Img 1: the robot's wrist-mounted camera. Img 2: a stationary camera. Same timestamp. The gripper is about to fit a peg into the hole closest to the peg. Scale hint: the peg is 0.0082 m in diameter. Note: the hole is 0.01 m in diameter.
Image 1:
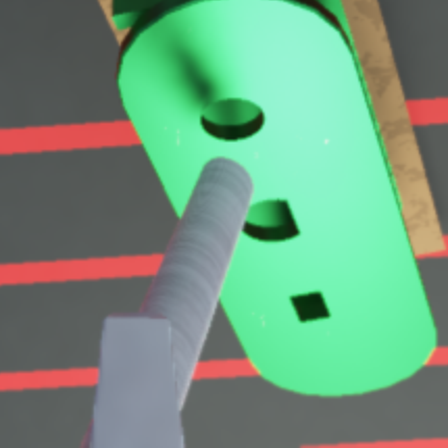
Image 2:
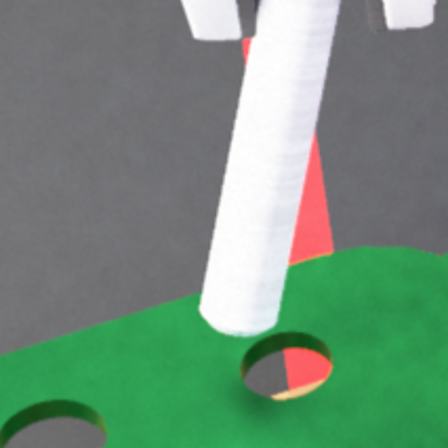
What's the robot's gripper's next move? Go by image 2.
Tilt the peg's back end 18.8° to the left and 19.7° toward the viewer, pivoting on its tip. Shift the peg 0.45 cm to the right and 0.15 cm toward the viewer. Then slide it straight in.
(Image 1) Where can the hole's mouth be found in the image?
[232, 120]
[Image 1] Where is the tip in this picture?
[229, 176]
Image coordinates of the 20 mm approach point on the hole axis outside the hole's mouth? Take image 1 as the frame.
[247, 254]
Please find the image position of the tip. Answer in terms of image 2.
[236, 324]
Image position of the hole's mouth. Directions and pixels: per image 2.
[286, 364]
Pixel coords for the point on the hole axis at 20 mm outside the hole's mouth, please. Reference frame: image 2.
[264, 234]
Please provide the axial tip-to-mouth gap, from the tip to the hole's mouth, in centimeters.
0.60
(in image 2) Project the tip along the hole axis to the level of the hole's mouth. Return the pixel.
[243, 362]
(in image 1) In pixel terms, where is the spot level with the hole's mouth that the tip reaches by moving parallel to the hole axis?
[225, 140]
